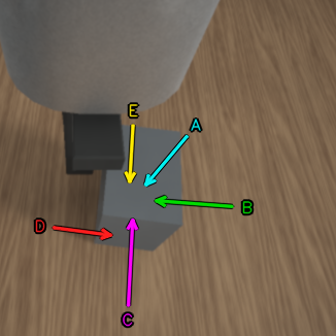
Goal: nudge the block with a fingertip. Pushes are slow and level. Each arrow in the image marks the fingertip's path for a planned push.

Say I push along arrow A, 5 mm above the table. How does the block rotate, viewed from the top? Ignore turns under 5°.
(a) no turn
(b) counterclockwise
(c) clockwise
a
